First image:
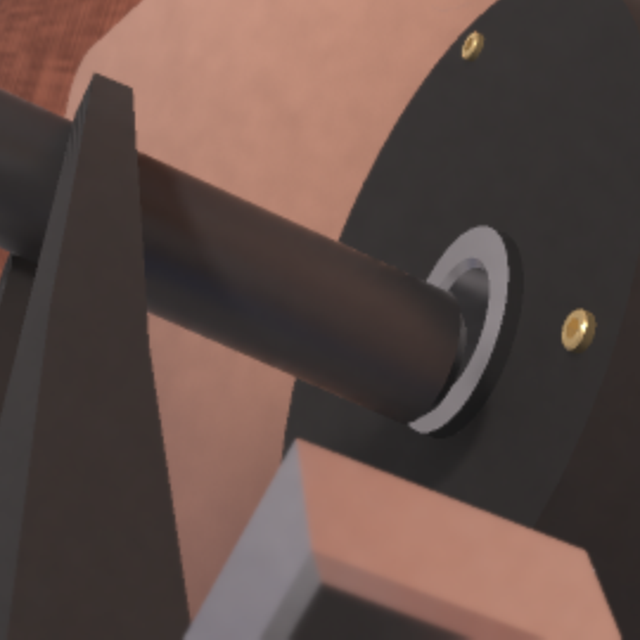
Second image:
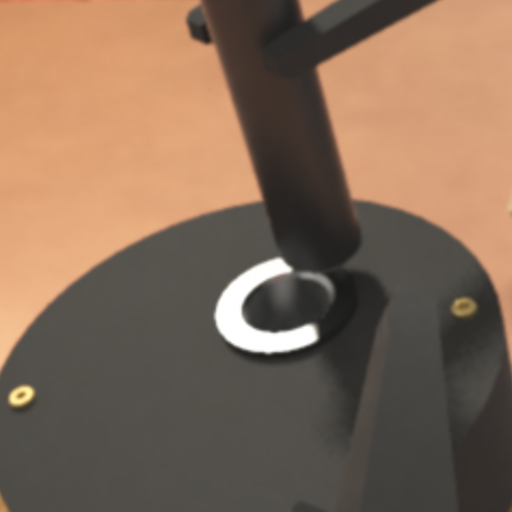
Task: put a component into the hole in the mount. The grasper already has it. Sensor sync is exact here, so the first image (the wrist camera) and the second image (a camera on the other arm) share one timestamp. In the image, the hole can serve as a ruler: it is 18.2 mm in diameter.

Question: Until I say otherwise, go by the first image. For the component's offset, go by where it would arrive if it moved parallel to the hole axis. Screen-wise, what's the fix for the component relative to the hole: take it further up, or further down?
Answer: Take it further up on the screen.

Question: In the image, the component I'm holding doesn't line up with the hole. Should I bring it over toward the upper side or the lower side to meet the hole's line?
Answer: upper

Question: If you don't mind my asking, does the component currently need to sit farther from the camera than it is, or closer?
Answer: farther
